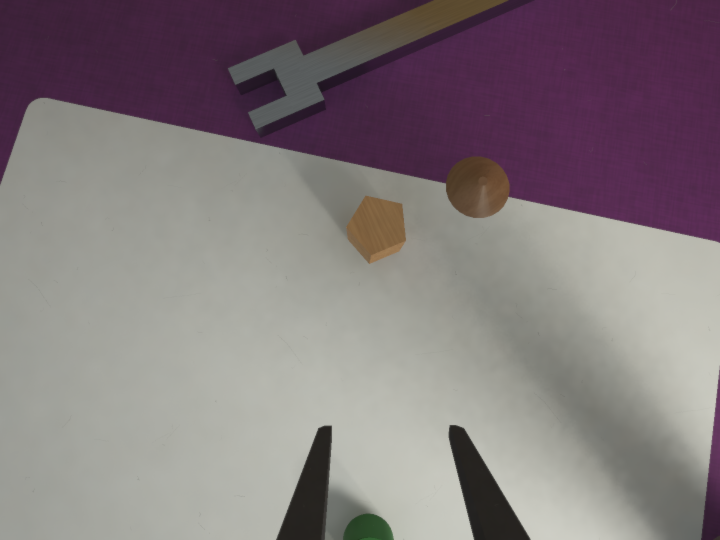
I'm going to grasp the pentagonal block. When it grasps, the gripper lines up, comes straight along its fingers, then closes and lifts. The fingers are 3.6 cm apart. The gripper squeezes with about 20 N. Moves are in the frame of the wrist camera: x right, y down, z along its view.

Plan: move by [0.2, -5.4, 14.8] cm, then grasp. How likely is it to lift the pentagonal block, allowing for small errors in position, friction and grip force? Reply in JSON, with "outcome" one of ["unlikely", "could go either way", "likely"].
{"outcome": "unlikely"}

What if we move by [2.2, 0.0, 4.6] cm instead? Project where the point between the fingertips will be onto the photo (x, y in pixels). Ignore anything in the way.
[433, 385]

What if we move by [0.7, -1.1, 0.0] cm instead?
[414, 393]

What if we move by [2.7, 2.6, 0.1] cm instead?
[475, 513]

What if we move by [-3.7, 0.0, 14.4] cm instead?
[319, 342]

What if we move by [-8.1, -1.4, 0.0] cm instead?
[128, 384]

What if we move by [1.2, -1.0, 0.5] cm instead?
[427, 391]

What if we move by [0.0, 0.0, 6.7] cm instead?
[379, 372]
